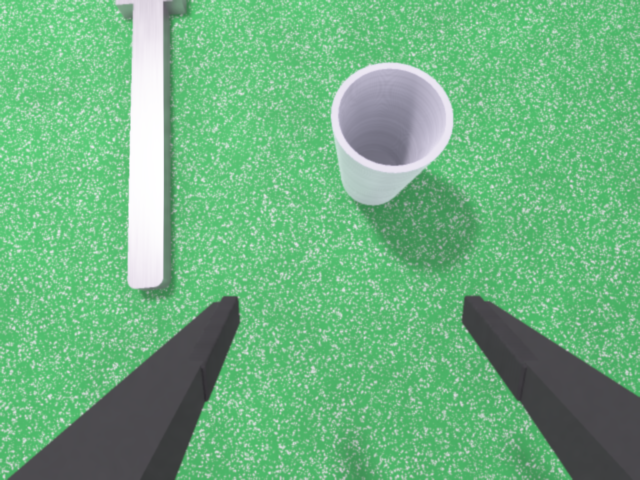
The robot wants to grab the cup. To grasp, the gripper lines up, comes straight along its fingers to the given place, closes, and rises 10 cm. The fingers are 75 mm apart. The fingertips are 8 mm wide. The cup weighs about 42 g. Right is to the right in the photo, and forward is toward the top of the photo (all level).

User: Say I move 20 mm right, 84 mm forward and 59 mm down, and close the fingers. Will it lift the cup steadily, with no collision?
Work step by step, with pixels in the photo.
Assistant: Open fingertips: (307, 155) and (447, 155)
Their height above the table: 60 mm
Way in: clear.
The fingers overlap it by 23 mm from their tips.
Width at the pads: 52 mm
Once gripped, the pads press on it about 20° from head-on.
Weight: about 42 g
Center of mass: (379, 152)
The pads can hold that.
Answer: Yes

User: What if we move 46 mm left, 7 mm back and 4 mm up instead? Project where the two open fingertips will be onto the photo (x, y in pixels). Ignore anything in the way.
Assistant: (95, 331) and (327, 330)

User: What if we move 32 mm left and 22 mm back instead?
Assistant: (139, 378) and (370, 378)

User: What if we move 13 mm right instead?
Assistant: (279, 309) and (502, 308)

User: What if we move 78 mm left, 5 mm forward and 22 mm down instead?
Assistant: (55, 299) and (243, 299)

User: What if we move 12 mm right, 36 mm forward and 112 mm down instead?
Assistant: (296, 260) and (412, 259)

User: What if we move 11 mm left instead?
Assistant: (206, 309) and (429, 308)

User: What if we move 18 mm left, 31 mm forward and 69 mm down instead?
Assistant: (236, 255) and (377, 255)

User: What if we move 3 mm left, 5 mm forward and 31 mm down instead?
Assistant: (247, 301) and (426, 301)
